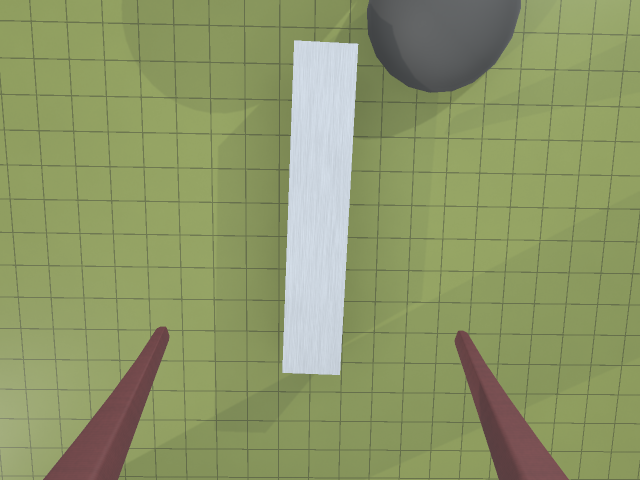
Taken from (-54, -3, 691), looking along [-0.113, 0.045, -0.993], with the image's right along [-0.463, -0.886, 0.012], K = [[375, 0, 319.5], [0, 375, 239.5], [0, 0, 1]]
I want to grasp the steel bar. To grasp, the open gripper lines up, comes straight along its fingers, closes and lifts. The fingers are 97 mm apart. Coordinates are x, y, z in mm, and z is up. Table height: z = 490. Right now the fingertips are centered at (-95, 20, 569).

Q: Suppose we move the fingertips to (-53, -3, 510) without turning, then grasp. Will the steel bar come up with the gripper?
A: Yes.
